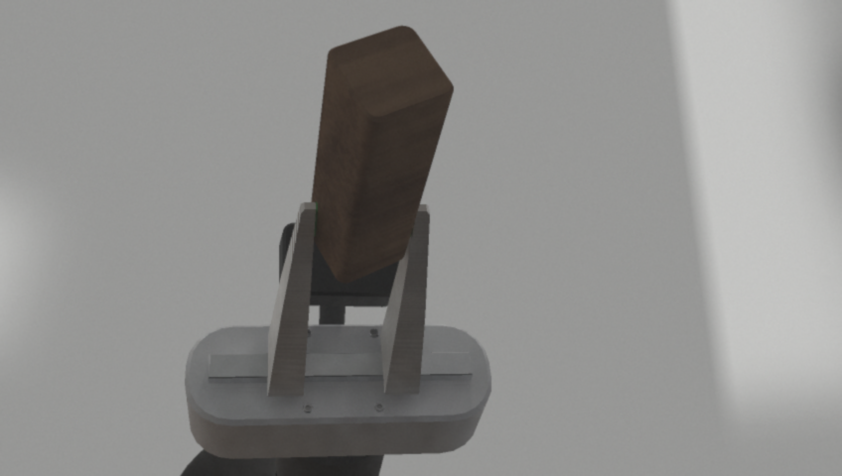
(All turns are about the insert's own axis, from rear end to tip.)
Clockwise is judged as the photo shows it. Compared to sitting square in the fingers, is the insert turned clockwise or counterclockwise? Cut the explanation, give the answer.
Counterclockwise

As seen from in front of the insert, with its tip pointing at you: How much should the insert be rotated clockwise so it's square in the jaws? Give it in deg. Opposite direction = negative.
+26

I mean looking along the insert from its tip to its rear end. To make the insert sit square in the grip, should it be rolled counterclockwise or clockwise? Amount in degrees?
Clockwise, 26 degrees

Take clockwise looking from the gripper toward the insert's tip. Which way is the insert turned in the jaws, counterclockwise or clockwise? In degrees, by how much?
Clockwise, 26 degrees
